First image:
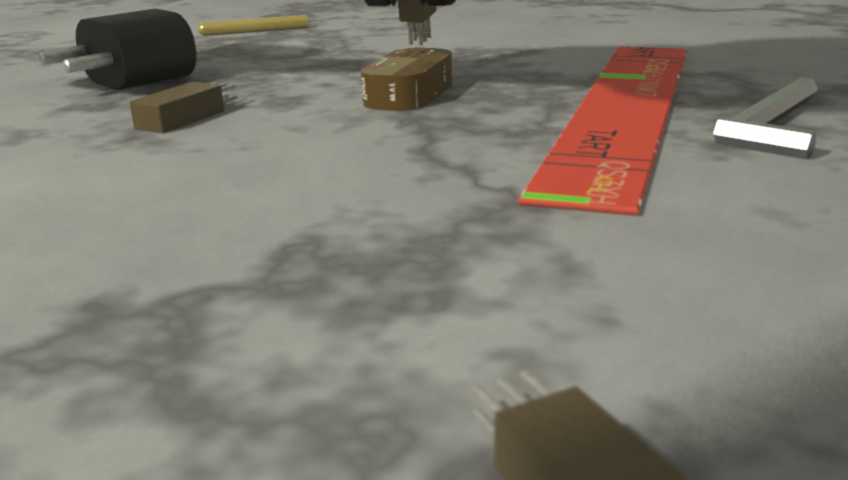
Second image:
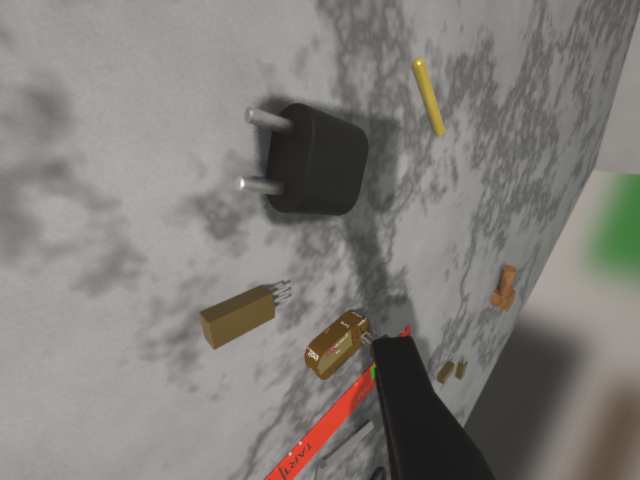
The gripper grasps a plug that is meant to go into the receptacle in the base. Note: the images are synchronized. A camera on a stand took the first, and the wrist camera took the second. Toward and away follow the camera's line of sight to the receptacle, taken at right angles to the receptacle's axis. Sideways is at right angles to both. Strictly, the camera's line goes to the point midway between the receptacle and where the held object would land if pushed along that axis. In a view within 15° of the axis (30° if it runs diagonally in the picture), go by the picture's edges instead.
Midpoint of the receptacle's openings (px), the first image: (413, 54)
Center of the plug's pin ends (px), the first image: (420, 40)
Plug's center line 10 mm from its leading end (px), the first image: (417, 9)
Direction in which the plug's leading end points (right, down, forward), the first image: [0.07, 0.84, 0.53]
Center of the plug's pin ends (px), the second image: (367, 335)
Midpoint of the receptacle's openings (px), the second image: (357, 334)
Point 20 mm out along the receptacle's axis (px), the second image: (388, 355)
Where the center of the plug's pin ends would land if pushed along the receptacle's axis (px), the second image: (362, 331)
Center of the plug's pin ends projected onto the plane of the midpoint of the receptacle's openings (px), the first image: (420, 52)
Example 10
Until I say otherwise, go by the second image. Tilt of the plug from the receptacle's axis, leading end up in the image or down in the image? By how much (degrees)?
Up, 8 degrees
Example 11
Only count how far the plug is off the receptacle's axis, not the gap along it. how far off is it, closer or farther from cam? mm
farther, 2.8 mm
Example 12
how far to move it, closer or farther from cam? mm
closer, 2.8 mm
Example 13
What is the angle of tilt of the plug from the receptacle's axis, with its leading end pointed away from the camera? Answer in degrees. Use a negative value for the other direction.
+4
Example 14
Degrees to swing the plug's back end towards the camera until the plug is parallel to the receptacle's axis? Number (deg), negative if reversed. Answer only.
-4
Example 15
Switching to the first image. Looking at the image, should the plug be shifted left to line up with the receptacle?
Yes
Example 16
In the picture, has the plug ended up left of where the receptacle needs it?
No
